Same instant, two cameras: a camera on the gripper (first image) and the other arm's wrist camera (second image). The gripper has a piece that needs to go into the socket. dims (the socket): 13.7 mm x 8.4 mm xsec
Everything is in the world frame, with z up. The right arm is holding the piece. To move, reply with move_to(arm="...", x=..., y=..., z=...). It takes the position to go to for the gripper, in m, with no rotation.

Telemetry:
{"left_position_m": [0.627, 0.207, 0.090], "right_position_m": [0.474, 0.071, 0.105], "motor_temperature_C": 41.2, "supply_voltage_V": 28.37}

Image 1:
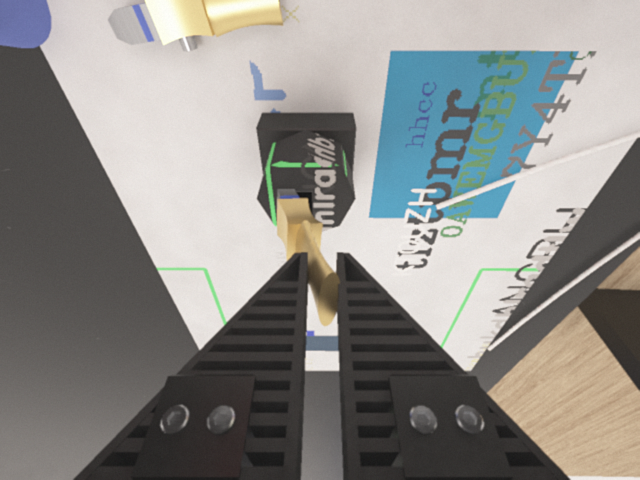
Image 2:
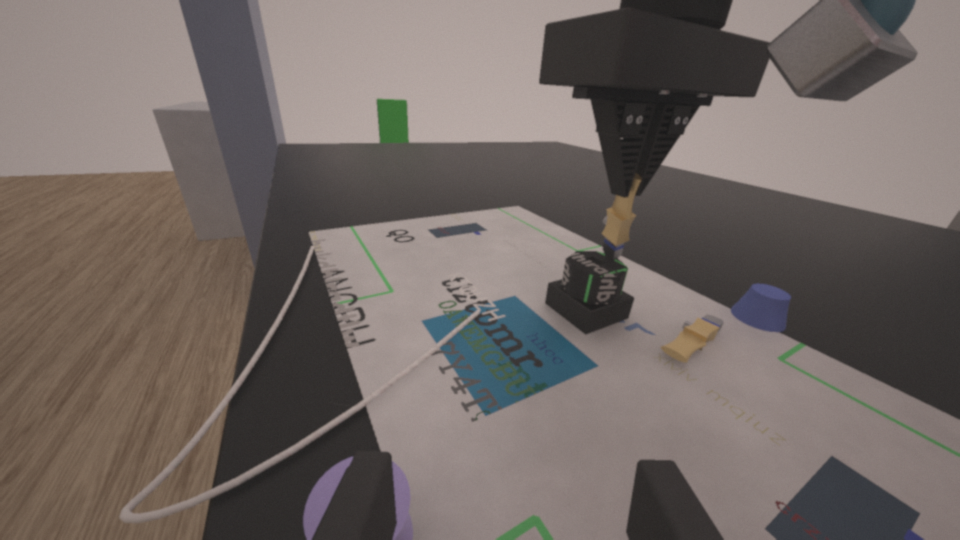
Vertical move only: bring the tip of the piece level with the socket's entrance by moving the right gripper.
move_to(arm="right", x=0.474, y=0.071, z=0.102)
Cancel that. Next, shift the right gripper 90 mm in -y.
move_to(arm="right", x=0.474, y=-0.019, z=0.105)
